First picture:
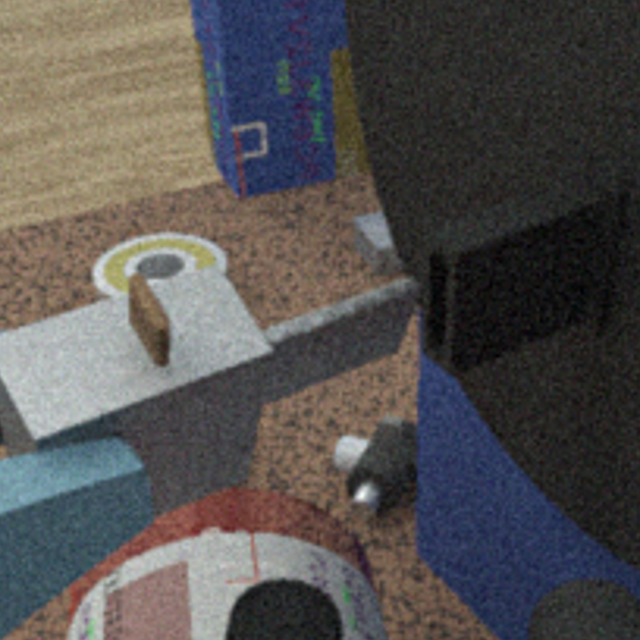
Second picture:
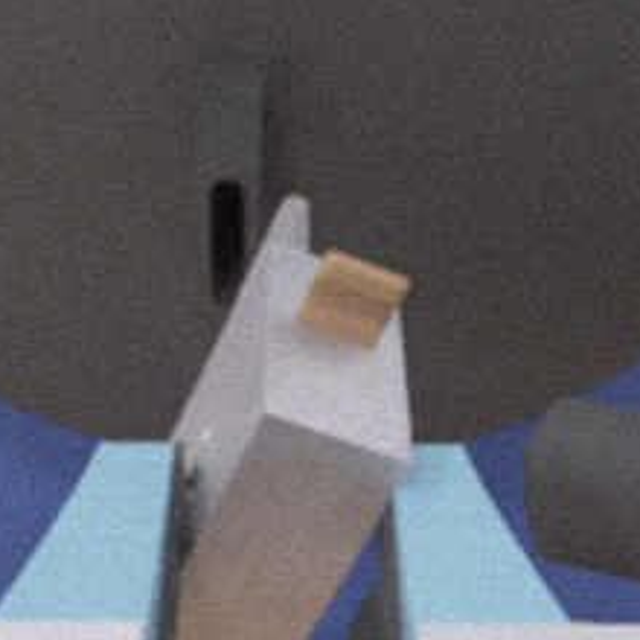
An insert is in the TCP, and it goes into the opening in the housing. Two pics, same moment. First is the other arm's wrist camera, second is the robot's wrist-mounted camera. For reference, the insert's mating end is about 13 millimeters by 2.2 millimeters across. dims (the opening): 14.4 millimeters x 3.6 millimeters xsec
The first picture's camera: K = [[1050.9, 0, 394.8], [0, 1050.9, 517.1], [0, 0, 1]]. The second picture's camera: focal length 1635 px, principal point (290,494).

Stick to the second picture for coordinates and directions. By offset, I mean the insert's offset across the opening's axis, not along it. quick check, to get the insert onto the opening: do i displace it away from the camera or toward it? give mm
away from the camera, 4.0 mm
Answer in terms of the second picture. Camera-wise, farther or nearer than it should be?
Nearer
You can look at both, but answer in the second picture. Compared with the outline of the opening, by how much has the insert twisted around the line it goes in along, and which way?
Clockwise, 23°.
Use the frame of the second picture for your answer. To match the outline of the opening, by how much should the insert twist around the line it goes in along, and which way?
Anticlockwise, 23°.
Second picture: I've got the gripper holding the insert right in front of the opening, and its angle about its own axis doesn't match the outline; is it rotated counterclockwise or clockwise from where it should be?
It's rotated 23° clockwise from where it should be.
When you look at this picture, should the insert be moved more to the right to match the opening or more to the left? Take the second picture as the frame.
left
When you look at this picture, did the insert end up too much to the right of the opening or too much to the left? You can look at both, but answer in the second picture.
right
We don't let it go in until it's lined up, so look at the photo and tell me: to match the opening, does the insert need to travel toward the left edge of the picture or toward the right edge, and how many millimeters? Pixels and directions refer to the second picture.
Toward the left edge, 4.2 mm
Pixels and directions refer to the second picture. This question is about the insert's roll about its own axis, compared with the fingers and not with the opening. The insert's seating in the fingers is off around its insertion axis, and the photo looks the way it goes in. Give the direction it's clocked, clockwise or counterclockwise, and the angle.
clockwise, 23°
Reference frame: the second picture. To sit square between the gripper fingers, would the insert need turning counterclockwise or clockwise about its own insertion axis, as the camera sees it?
Counterclockwise
